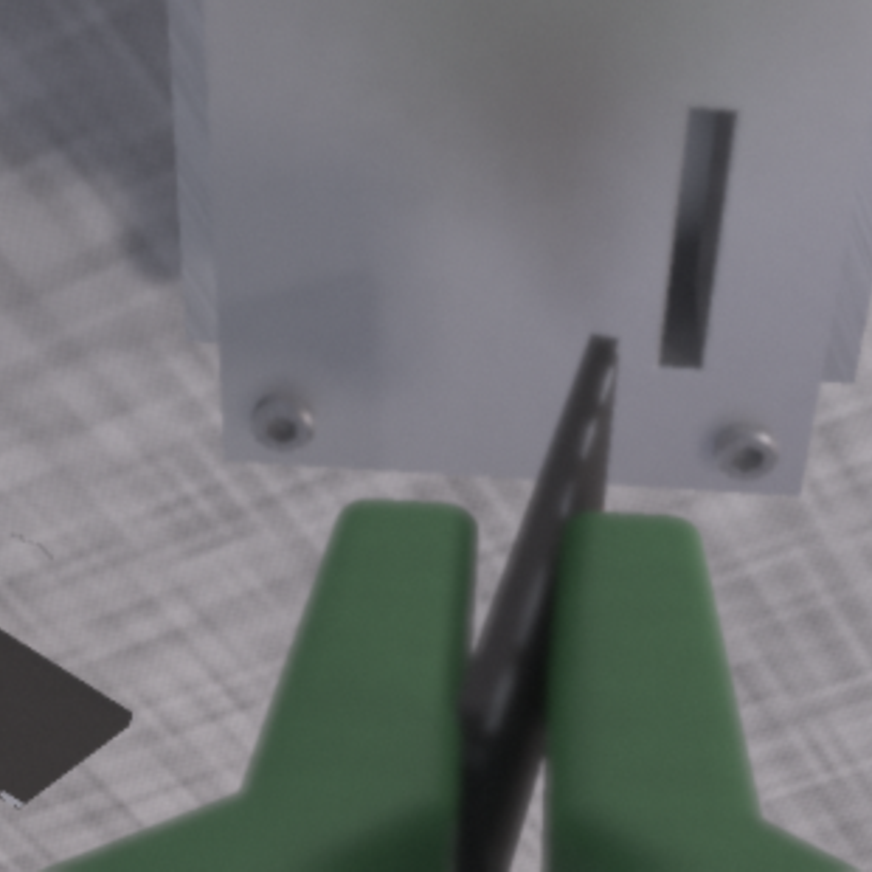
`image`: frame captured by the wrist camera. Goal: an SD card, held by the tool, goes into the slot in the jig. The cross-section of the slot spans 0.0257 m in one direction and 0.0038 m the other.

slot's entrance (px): (696, 247)
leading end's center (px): (595, 459)
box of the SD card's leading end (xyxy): [572, 331, 620, 575]
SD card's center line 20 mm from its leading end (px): (523, 678)
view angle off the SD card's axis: 45.4°
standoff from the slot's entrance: 16.9 mm
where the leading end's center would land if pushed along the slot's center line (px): (596, 317)
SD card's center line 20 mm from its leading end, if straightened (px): (593, 681)
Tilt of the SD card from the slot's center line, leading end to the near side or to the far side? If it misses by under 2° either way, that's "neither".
neither
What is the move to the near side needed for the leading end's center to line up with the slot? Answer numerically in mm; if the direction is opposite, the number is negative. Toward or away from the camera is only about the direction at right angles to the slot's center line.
6.8
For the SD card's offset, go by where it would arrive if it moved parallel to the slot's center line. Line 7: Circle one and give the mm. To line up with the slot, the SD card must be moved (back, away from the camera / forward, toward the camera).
Forward, toward the camera, 6.8 mm
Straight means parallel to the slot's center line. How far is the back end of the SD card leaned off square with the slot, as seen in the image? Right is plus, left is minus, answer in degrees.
-12.9°
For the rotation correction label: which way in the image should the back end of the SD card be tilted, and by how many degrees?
Right, 12.9°
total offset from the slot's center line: 10.8 mm
